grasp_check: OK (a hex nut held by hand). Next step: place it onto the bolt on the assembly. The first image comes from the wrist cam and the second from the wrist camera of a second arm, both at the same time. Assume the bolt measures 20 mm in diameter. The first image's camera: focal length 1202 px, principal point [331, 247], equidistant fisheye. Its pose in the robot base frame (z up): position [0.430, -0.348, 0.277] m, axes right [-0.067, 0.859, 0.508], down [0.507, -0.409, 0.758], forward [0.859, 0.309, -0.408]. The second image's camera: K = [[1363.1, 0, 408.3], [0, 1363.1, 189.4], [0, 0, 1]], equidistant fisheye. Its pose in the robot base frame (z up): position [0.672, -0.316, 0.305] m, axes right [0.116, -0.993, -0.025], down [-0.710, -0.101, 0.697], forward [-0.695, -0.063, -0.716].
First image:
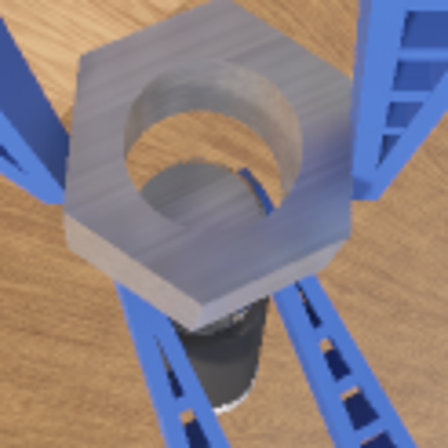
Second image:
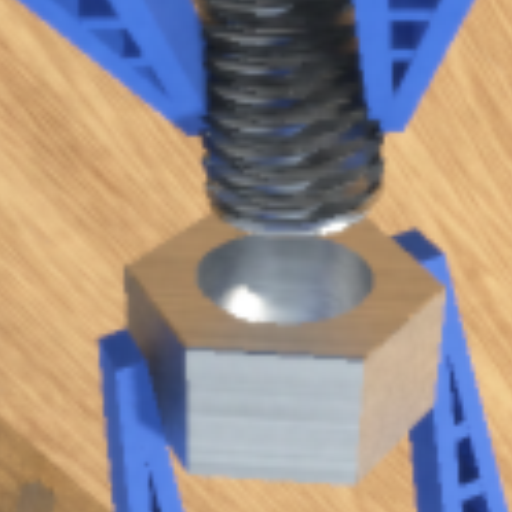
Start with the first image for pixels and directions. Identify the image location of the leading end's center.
[201, 186]
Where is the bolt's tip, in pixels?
[194, 226]
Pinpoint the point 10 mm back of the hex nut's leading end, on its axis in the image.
[208, 162]
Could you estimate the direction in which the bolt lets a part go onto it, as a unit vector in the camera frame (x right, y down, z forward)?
[-0.09, 0.24, 0.97]
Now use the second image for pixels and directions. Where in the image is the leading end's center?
[284, 275]
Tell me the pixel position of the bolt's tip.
[295, 194]
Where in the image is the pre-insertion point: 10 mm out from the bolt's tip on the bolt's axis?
[300, 272]
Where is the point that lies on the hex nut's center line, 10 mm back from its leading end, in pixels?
[282, 348]
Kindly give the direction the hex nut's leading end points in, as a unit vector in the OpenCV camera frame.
[0.08, -0.89, -0.45]
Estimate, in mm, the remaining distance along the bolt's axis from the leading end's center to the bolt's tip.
11.3 mm
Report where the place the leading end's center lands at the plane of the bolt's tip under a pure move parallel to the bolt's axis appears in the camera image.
[279, 188]
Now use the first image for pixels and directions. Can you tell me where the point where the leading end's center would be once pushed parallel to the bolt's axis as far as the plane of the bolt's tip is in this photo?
[203, 211]
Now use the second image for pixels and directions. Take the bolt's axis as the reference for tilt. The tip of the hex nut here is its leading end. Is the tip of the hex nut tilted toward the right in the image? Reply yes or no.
yes
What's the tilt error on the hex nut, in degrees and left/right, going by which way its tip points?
5° right
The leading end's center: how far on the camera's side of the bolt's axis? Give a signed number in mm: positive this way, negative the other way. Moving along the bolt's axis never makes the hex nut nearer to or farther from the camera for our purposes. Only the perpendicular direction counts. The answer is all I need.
-1.6
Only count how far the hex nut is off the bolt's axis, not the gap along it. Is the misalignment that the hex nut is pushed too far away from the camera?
Yes
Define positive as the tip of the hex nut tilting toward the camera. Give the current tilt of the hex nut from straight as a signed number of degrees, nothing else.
-2
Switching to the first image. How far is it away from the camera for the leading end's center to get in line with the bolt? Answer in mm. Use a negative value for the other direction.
-2.0
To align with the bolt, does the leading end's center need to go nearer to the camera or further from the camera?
nearer
